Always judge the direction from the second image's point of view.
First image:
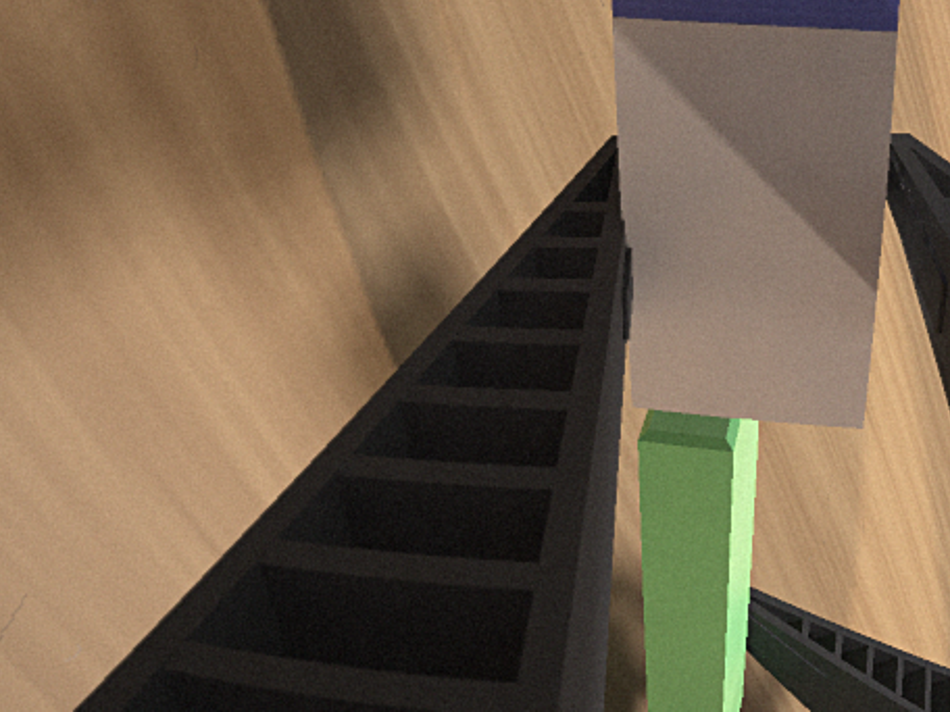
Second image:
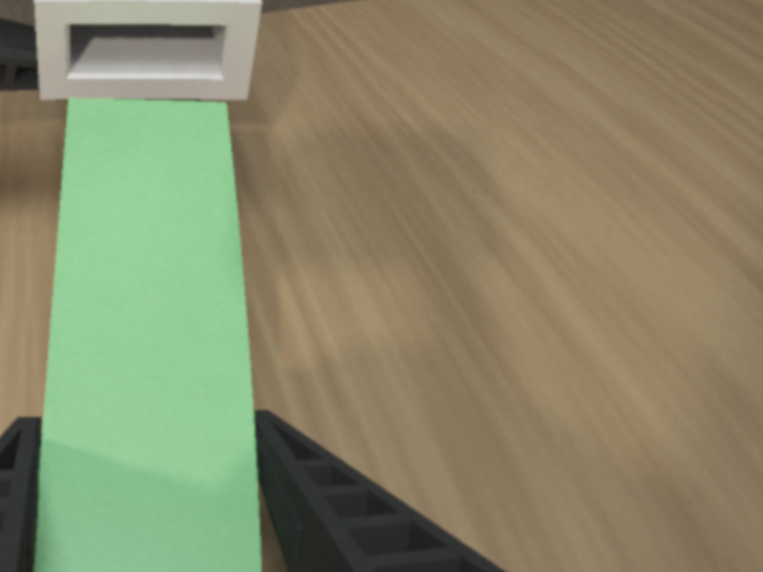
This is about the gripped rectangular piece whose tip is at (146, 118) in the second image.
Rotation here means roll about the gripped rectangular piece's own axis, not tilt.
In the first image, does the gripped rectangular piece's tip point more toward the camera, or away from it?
toward
